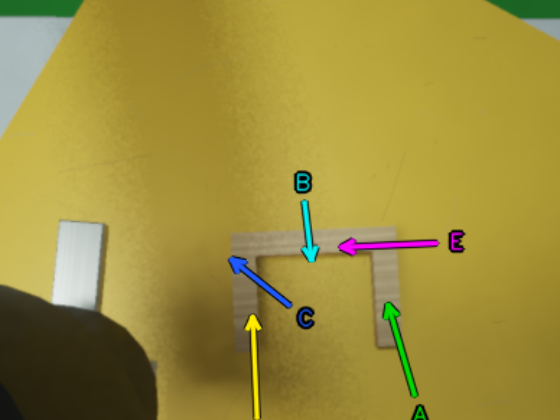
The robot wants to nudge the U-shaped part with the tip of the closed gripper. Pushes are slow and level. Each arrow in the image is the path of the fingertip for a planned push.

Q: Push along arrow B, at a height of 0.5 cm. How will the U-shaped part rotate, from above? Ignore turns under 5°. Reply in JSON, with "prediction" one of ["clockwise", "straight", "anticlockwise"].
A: {"prediction": "straight"}
